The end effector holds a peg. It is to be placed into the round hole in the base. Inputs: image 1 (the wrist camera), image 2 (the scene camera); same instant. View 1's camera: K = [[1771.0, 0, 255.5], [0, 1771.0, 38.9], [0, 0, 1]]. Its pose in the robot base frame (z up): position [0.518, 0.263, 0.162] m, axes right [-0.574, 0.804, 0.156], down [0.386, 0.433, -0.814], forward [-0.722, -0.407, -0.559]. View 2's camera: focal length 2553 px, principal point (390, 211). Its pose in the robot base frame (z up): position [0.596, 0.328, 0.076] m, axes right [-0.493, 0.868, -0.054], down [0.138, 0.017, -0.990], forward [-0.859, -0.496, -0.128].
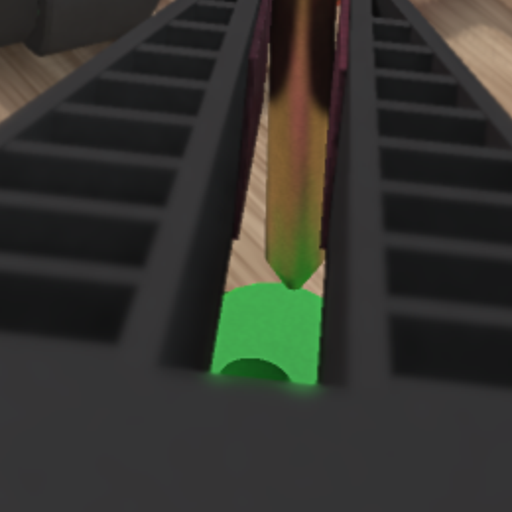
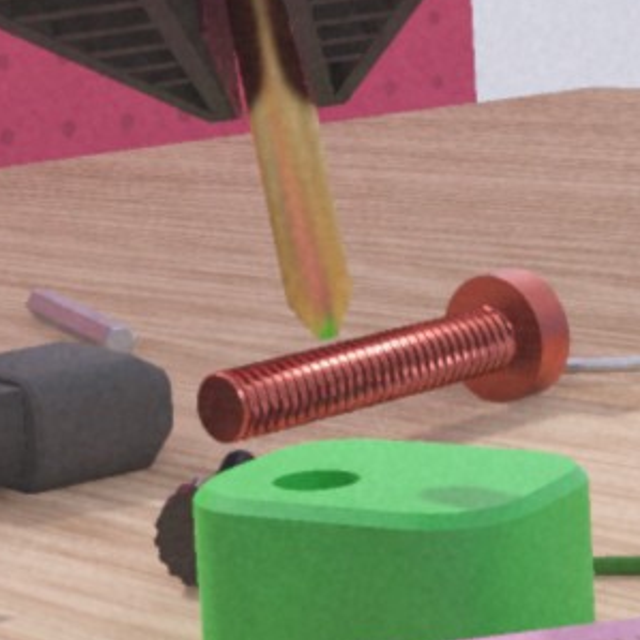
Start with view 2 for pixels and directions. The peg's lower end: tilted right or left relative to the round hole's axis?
right
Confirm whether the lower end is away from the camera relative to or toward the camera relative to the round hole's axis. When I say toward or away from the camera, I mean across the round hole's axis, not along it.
away
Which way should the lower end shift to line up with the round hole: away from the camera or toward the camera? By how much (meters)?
0.0027 m toward
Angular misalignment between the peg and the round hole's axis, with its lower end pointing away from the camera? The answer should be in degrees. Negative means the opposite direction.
-4
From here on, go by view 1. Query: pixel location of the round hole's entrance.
(255, 385)
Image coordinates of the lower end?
(293, 284)
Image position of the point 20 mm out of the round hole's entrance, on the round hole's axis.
(284, 253)
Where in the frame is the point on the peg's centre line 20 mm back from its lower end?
(299, 130)
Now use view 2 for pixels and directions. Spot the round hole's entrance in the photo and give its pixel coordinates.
(316, 480)
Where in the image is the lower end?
(328, 337)
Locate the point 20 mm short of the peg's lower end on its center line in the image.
(287, 137)
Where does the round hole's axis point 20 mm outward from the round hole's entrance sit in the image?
(304, 277)
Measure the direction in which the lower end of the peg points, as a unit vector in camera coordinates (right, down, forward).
[0.20, 0.98, 0.06]
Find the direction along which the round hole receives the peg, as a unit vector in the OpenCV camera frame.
[0.05, 0.99, 0.13]
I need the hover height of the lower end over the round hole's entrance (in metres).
0.0135
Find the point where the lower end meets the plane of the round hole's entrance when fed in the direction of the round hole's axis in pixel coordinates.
(335, 472)
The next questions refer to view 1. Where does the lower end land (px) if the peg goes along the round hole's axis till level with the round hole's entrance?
(273, 371)
